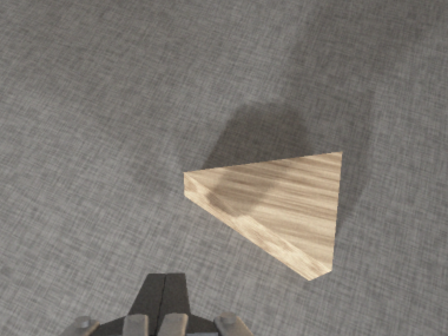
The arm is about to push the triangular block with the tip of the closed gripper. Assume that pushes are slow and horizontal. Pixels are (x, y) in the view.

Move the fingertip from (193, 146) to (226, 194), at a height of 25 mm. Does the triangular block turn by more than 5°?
Yes
